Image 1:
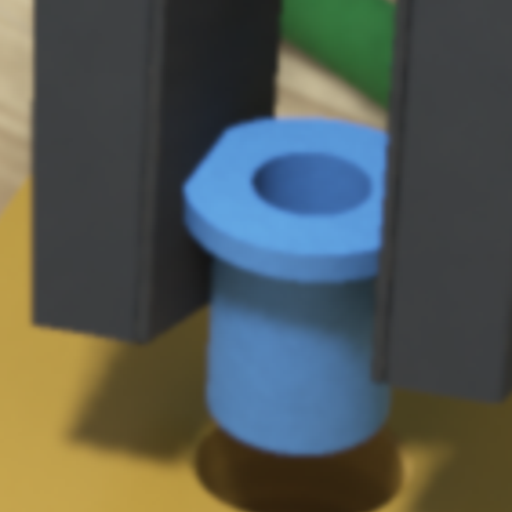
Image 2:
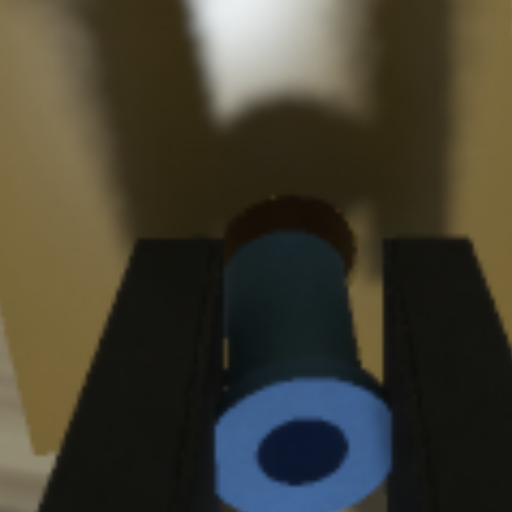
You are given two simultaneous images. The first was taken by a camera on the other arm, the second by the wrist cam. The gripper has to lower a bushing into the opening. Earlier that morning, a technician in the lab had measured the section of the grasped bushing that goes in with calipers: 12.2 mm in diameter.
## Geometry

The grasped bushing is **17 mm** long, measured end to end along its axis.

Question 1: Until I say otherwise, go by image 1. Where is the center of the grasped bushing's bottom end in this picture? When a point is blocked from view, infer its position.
(298, 398)
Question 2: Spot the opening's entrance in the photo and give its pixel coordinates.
(299, 460)
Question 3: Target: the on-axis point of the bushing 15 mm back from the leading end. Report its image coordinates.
(310, 210)
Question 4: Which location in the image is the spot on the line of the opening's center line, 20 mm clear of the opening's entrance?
(316, 198)
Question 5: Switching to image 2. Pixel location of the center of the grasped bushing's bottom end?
(283, 280)
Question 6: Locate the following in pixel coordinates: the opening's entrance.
(288, 257)
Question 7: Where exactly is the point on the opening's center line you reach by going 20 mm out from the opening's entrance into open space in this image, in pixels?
(306, 440)
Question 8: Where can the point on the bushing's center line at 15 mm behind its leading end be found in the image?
(300, 428)
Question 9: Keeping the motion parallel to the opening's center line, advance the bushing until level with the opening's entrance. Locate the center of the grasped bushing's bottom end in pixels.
(281, 248)
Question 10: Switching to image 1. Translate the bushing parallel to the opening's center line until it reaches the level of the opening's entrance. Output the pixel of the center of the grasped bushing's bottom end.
(294, 448)
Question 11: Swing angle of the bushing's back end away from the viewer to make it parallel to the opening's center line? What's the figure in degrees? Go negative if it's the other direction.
4
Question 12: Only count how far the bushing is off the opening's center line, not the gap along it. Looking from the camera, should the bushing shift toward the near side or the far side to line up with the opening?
Near side
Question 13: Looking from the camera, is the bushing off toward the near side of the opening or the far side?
Far side
